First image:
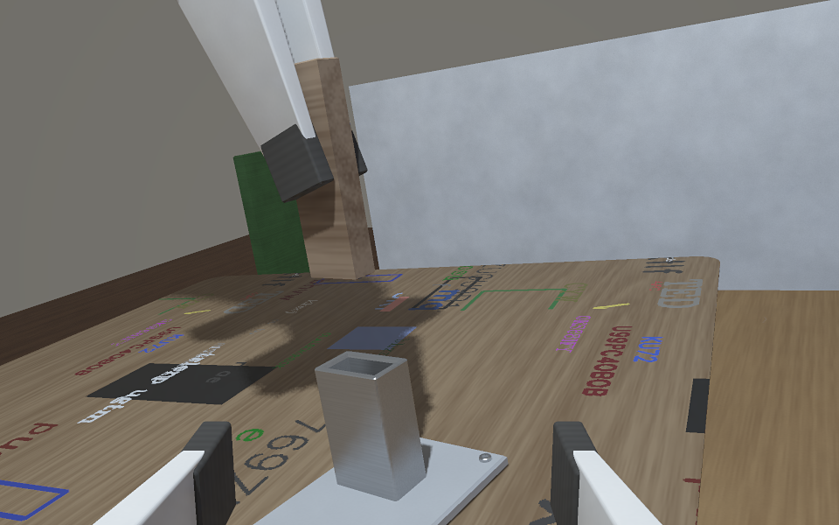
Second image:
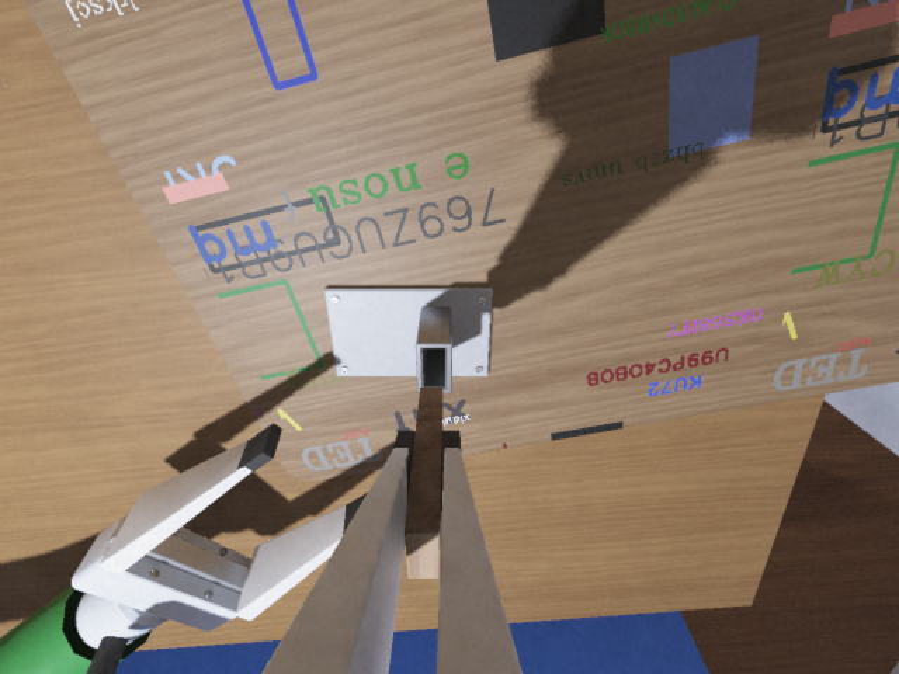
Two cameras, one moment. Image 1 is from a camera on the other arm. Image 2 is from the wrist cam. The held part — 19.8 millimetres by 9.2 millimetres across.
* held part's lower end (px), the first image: (343, 275)
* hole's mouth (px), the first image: (360, 363)
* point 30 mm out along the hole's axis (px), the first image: (344, 276)
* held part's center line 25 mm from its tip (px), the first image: (329, 198)
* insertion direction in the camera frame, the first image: [0.15, 0.96, 0.23]
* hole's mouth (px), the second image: (434, 369)
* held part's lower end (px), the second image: (432, 406)
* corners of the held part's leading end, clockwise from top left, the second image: (420, 386), (443, 386), (443, 425), (421, 425)
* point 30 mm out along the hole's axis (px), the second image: (431, 407)
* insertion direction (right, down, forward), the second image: [0.00, -0.46, 0.89]
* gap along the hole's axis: 30 mm
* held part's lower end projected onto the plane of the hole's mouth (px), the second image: (434, 367)
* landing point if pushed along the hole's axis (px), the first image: (358, 363)
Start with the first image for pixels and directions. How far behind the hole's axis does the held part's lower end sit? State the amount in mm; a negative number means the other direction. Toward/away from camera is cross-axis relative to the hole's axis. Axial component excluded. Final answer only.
1
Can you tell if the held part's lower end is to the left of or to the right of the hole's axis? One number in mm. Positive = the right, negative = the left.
0
